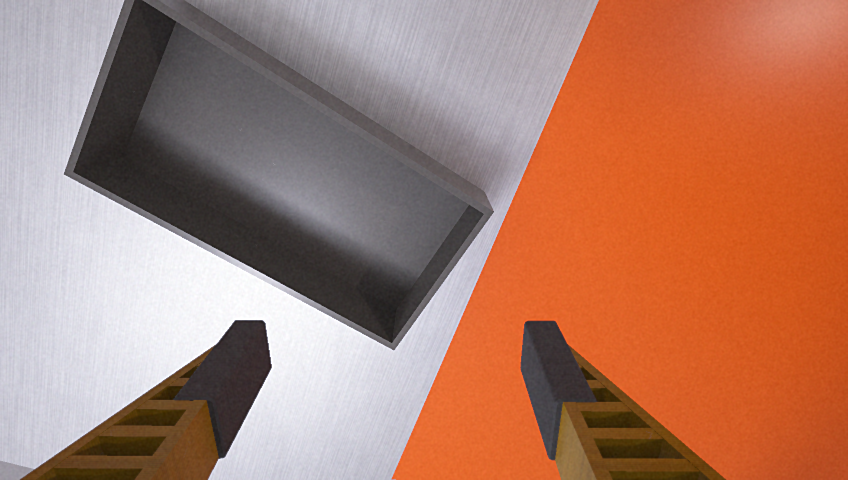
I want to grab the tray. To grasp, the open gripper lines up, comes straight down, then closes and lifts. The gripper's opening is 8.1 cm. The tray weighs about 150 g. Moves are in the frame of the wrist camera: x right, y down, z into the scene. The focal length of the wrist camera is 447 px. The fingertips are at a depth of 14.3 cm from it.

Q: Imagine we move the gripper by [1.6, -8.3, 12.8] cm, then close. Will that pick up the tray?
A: Yes
